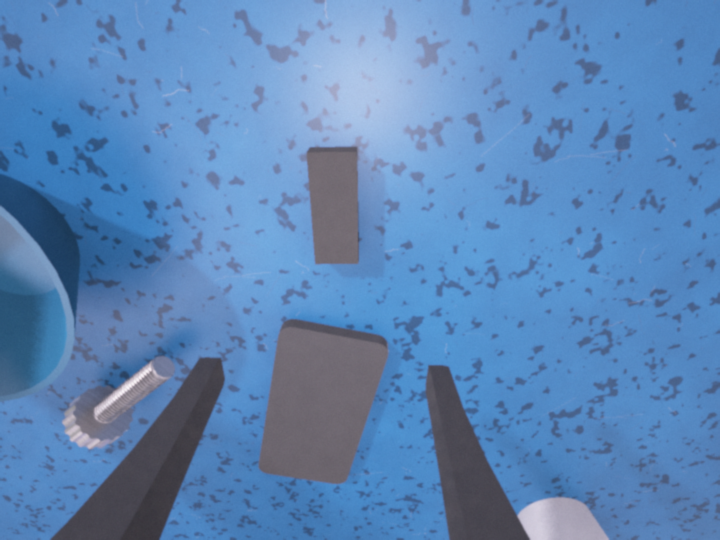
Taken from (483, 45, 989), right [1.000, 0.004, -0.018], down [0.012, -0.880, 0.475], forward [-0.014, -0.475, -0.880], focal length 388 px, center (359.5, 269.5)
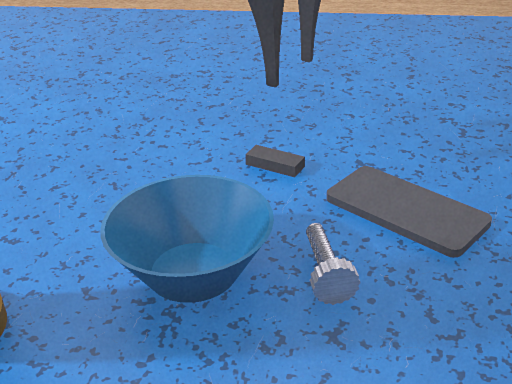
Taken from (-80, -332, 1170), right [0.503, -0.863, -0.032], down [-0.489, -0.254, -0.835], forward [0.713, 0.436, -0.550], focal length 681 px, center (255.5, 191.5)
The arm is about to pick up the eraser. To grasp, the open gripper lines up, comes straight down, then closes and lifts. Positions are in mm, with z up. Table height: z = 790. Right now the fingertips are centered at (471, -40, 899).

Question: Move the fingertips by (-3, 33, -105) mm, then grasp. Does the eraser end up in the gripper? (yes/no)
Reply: yes

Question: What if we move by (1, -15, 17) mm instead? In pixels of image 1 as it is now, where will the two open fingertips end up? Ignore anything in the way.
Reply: (216, 448) and (435, 456)

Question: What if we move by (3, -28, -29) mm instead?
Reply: (265, 371) and (419, 376)

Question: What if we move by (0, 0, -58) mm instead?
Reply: (266, 277) and (409, 281)

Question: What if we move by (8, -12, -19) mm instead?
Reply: (267, 357) and (439, 363)

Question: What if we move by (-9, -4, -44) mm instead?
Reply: (238, 301) and (390, 306)

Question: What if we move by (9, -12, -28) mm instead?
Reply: (274, 341) and (436, 347)

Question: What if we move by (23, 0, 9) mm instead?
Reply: (292, 391) and (510, 398)

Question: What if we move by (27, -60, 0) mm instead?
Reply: (318, 489) and (483, 494)
